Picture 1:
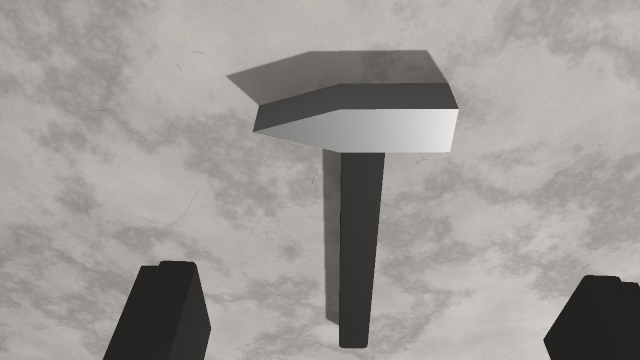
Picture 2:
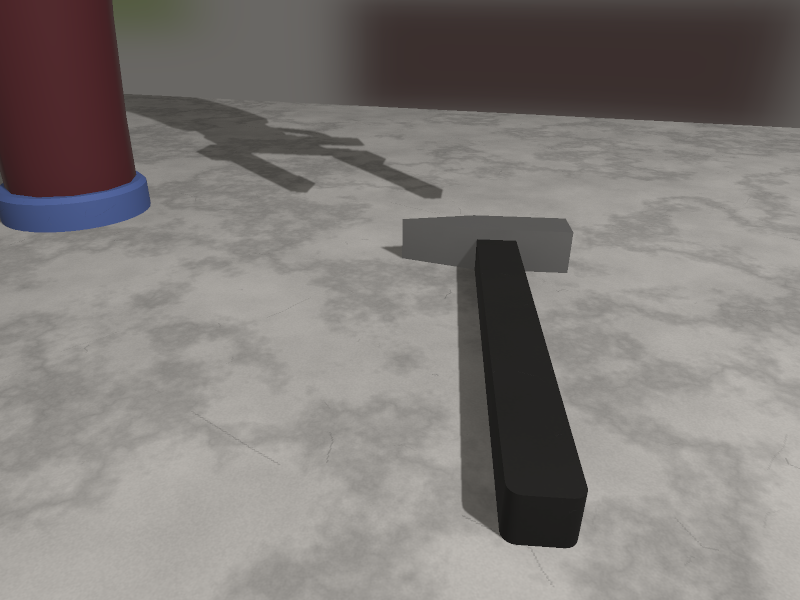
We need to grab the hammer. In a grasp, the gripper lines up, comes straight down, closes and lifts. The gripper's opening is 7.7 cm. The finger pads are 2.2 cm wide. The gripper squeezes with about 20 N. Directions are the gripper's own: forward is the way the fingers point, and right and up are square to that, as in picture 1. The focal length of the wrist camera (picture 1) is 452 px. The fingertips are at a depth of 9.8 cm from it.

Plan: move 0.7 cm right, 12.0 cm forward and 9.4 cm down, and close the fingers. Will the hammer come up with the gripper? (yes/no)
yes

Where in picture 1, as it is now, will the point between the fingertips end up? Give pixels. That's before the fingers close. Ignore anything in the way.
[357, 217]

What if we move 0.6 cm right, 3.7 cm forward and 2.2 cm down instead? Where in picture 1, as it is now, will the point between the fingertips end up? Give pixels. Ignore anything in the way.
[384, 243]
